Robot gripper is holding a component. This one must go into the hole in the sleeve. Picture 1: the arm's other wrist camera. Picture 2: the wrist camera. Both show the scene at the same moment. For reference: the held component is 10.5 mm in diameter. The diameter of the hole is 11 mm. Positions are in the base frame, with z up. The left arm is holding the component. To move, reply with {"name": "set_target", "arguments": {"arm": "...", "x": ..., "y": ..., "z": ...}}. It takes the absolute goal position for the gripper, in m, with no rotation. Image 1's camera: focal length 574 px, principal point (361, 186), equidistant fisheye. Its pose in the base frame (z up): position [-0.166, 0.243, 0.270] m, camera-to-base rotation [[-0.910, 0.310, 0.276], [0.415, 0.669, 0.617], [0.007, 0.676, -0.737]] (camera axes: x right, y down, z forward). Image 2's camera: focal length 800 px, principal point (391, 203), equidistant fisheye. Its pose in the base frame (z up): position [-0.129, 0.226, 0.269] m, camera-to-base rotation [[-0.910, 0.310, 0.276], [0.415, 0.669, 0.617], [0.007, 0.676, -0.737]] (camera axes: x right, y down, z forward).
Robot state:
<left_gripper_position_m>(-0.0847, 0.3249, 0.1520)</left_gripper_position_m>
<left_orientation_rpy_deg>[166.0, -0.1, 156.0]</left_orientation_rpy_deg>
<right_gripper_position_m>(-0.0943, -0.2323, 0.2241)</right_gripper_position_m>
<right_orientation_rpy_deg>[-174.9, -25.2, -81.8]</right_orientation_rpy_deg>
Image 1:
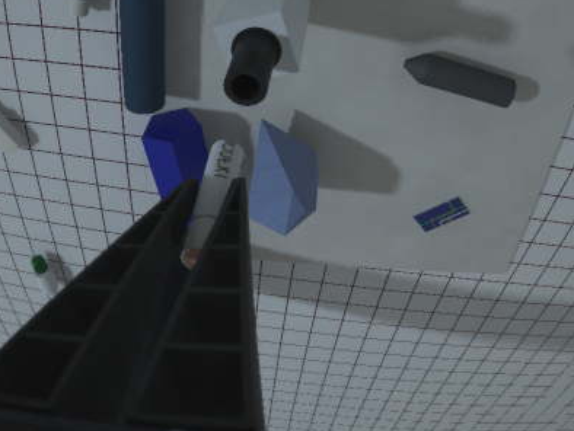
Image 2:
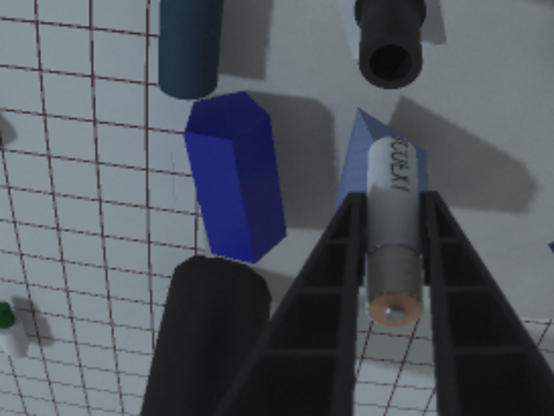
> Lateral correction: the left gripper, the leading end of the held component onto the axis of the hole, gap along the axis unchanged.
{"name": "set_target", "arguments": {"arm": "left", "x": -0.0846, "y": 0.3249, "z": 0.1520}}
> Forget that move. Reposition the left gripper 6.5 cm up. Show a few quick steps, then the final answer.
Now at (-0.0847, 0.3249, 0.1520)
Move by (0.0000, 0.0000, 0.0650)
x: -0.0847 + 0.0000 = -0.0847
y: 0.3249 + 0.0000 = 0.3249
z: 0.1520 + 0.0650 = 0.2170
Final answer: {"name": "set_target", "arguments": {"arm": "left", "x": -0.0847, "y": 0.3249, "z": 0.2170}}
